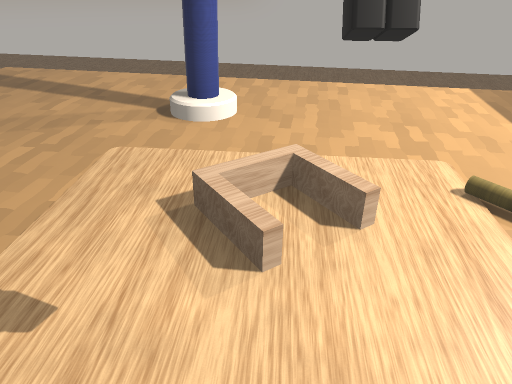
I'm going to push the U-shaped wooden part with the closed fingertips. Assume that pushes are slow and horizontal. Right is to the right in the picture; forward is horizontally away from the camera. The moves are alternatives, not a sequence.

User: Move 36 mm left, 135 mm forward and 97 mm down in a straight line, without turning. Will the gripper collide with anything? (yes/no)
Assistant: no

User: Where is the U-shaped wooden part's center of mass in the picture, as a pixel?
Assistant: [273, 190]

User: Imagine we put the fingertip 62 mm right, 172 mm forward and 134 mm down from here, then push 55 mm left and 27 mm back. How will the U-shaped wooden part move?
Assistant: It slides along with almost no turn.

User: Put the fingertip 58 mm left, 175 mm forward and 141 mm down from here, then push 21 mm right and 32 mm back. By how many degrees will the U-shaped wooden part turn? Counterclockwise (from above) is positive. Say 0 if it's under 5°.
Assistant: 0

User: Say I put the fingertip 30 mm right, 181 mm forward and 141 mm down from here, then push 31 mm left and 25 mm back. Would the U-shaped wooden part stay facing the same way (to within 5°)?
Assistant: Yes
